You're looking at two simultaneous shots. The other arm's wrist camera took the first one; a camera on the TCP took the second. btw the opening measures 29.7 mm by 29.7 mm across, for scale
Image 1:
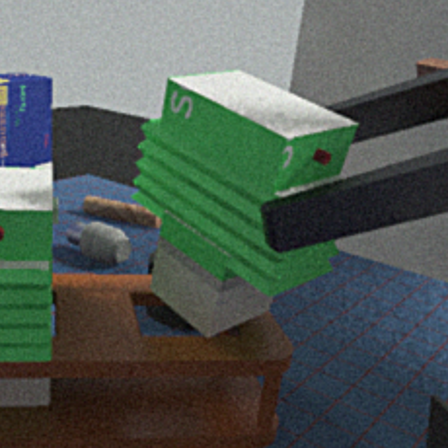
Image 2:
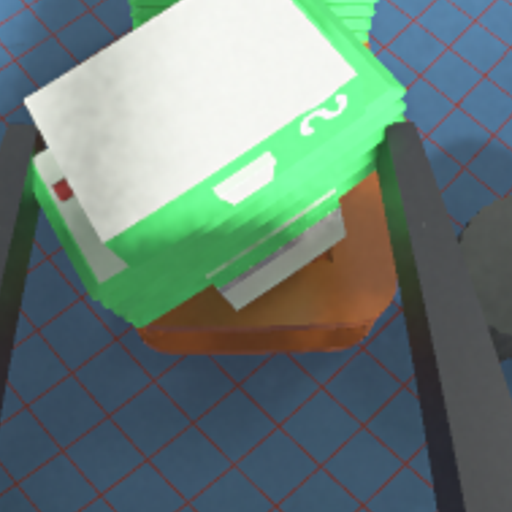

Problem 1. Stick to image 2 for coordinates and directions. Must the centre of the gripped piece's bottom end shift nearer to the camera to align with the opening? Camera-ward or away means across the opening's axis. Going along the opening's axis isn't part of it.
No

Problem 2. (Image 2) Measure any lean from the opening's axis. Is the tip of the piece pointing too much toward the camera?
No

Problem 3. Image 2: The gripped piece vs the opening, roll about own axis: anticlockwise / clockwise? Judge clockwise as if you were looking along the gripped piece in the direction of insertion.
Anticlockwise

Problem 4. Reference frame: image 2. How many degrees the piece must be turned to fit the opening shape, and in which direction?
32° clockwise

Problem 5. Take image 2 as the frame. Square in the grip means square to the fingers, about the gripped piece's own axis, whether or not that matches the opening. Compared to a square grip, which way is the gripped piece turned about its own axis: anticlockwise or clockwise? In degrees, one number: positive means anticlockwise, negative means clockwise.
+32

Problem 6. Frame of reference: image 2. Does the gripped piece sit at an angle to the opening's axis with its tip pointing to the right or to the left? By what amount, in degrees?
11 degrees right

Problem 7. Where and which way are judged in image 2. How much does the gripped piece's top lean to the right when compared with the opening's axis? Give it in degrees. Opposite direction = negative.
-11
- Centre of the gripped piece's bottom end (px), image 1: (208, 301)
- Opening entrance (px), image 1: (182, 312)
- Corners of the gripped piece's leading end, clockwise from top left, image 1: (152, 291), (210, 270), (265, 312), (206, 337)
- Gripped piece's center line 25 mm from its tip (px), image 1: (226, 233)
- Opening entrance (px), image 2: (257, 199)
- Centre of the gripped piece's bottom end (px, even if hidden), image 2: (257, 226)
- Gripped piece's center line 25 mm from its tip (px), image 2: (235, 185)
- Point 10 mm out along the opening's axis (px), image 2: (259, 181)
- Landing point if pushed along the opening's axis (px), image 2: (256, 232)
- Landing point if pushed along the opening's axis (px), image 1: (207, 312)

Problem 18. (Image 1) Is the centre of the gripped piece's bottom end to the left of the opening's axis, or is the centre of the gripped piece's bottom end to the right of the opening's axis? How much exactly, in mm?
7.7 mm right
